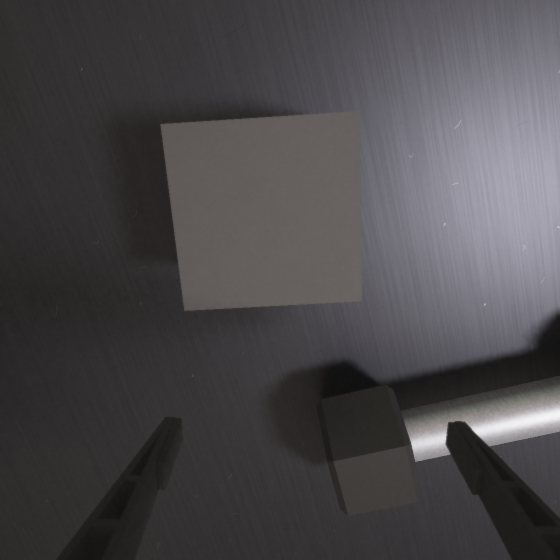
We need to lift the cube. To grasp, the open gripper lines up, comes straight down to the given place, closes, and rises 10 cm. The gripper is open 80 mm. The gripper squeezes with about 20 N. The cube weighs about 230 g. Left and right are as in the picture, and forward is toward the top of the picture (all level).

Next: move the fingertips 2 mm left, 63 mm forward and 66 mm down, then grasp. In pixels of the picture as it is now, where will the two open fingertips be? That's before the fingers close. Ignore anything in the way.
[203, 196] and [401, 198]

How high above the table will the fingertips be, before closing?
31 mm

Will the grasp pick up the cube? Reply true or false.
false

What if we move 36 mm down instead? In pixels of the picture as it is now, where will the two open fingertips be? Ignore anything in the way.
[202, 372] and [414, 375]

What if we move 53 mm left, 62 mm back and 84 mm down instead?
[123, 434] and [276, 436]

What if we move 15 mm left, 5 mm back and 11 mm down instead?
[144, 421] and [386, 425]
